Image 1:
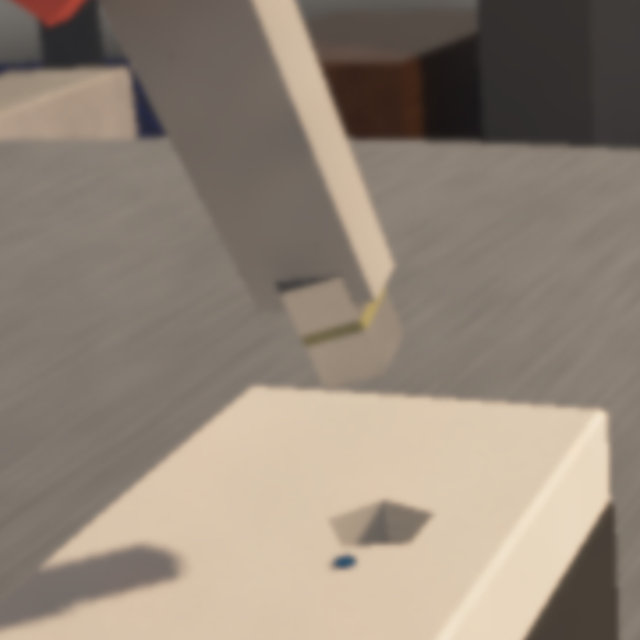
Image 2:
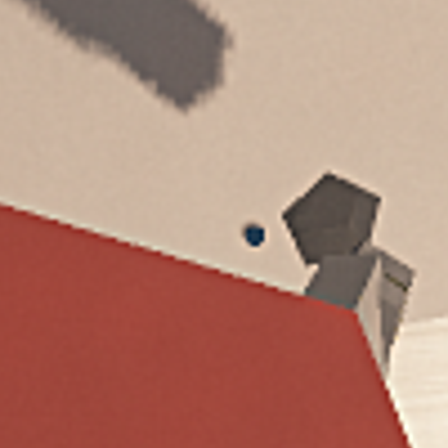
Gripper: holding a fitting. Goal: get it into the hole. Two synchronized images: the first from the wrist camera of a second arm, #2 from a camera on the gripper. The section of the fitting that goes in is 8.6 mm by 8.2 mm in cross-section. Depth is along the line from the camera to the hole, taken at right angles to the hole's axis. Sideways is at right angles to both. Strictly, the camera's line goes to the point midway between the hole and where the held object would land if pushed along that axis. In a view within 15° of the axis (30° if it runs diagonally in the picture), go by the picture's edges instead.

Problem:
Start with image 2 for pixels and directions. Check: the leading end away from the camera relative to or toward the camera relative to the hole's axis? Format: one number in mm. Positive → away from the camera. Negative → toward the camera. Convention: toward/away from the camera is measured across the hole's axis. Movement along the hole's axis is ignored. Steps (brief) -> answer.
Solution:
Image 2: leading end at [370, 285], hole at [332, 221]
Image 1: leading end at [357, 357], hole at [379, 524]
Let g be the gap along the axis, d the offset away from image 2's camera, and s the offset to the right in image 2
s ≈ 0.3 mm
In image 2 it looks 6.7 mm out along the axis: 0.44 g + 0.9 d = 6.7
In image 1 it looks 14.6 mm out along the axis: 0.9 g - 0.04 d + 0.44 s = 14.6
Solving: g = 16.1 mm, d = -0.4 mm
So: -0.4
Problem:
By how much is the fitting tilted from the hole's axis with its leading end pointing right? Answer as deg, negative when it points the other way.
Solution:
16
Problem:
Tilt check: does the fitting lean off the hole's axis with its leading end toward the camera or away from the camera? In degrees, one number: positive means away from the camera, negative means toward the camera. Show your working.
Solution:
Leading end at [370, 285]
10 mm back along its center line: [353, 323]
If it were straight, that would be at [395, 333]
The difference has a component of 24.7 px toward the camera
At about 10.07 px/mm, that's 24.7 / 10.07 = 2.5 mm
Its tail end leans asin(2.5 / 10) = 14° that way, so its leading end points away from the camera
So: 14
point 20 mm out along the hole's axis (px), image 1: [358, 315]
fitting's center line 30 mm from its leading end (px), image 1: [225, 64]
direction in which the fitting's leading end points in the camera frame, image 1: [0.23, 0.66, 0.71]
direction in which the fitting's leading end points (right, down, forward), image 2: [0.18, -0.45, 0.88]
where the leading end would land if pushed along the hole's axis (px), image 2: [333, 216]
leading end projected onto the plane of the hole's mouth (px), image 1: [375, 523]
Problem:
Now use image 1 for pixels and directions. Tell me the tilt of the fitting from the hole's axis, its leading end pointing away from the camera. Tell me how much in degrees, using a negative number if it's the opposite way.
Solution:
16
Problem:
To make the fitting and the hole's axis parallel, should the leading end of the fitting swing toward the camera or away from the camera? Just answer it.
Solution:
toward
